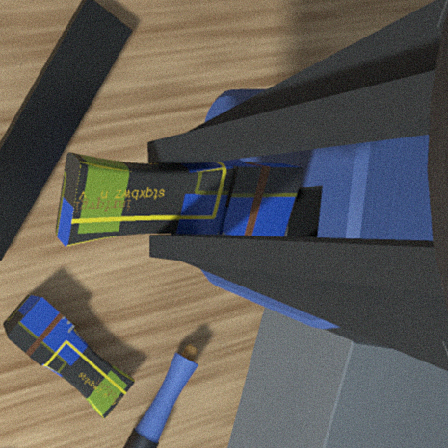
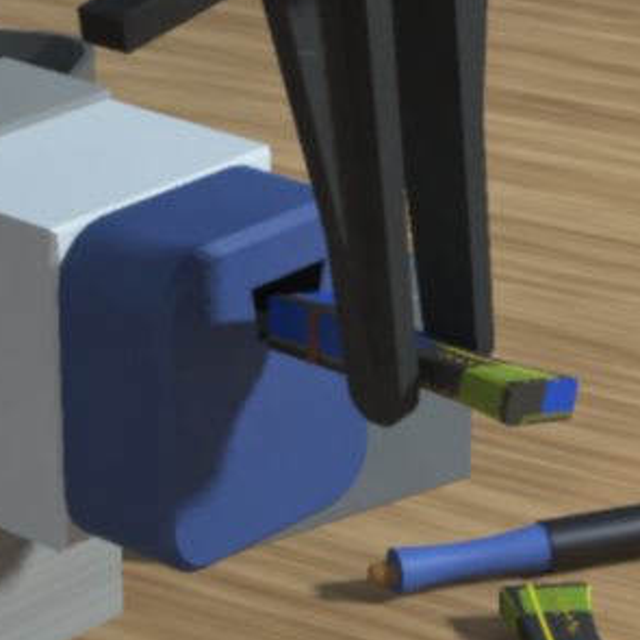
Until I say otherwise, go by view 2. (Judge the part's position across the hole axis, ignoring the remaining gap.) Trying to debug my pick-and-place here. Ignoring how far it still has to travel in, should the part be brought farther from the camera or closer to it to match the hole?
Farther

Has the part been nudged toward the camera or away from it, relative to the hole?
Toward it

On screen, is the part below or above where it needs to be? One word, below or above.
below

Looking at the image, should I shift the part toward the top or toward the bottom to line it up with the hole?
Shift it toward the top of the image.

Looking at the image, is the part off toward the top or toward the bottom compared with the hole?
It's off toward the bottom of the image.

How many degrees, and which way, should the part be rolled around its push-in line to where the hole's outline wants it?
15° counterclockwise.

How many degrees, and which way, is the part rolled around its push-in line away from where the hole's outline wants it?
15° clockwise.
